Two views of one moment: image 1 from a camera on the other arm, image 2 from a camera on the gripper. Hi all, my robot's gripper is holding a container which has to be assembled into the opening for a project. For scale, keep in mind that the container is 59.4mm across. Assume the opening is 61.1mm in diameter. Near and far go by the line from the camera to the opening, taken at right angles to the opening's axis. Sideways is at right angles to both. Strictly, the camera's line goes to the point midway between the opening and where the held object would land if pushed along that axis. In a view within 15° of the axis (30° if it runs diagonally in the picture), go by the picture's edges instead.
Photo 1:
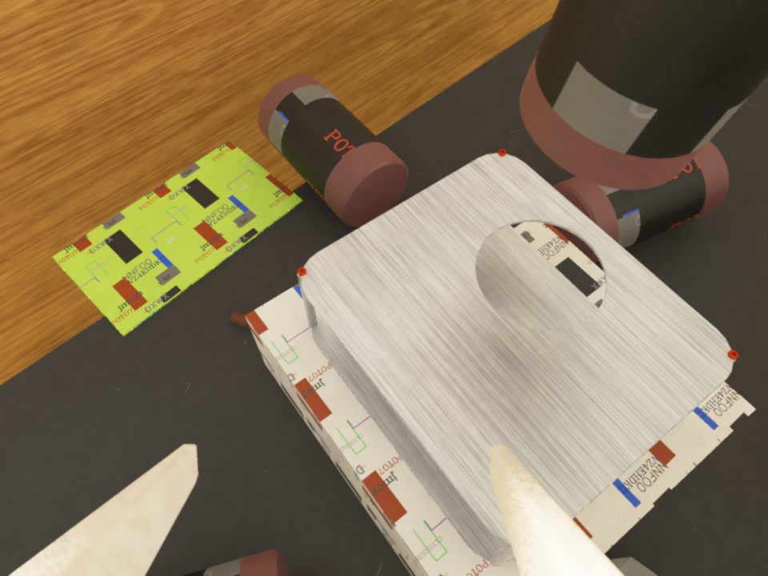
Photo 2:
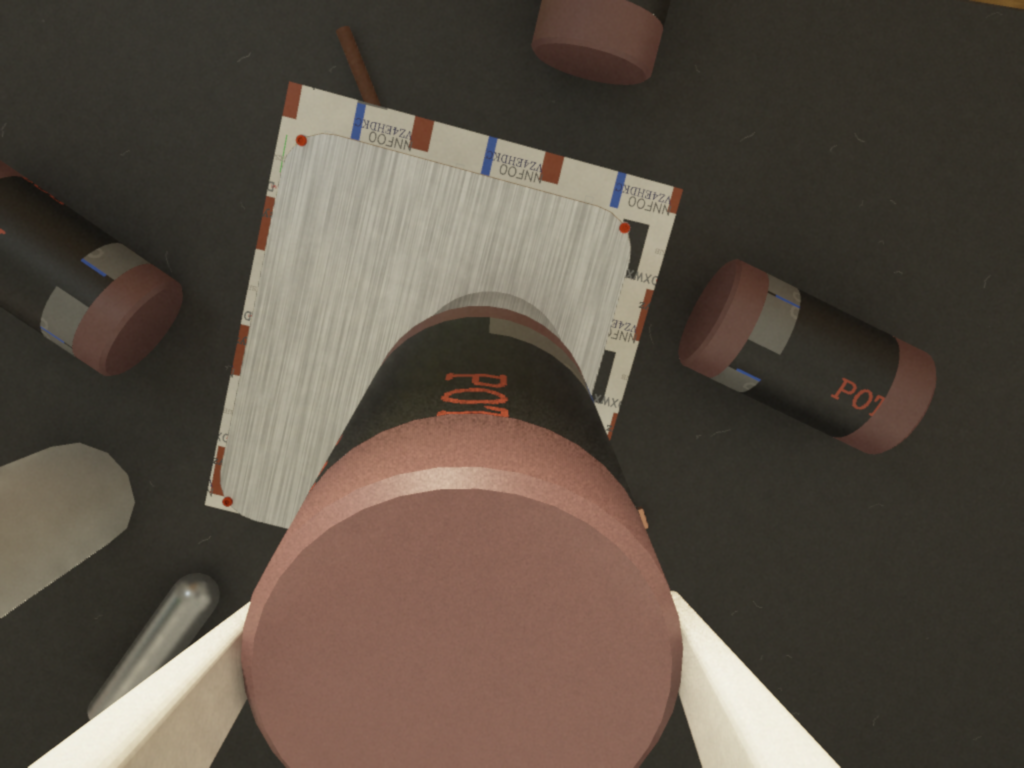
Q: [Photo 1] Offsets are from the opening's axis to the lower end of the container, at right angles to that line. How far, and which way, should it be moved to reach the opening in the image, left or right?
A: 1.0 mm right
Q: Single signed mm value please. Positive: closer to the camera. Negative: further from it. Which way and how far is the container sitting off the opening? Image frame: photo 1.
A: -1.7
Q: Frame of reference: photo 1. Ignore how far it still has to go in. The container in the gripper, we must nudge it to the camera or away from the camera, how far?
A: To the camera, 1.7 mm.
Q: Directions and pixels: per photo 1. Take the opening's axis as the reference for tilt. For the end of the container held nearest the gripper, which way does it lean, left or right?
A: right
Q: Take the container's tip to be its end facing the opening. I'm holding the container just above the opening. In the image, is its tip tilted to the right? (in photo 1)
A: No
